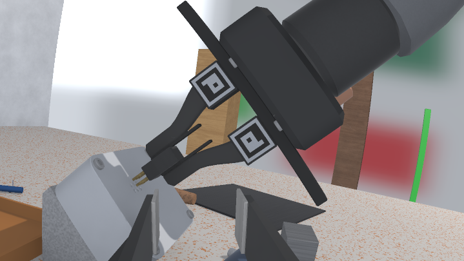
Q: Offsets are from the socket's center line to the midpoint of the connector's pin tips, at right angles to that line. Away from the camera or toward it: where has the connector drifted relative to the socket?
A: Away from it
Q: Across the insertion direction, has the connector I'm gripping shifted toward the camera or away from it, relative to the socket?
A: It has shifted away from the camera.
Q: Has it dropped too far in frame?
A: No
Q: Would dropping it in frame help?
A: Yes
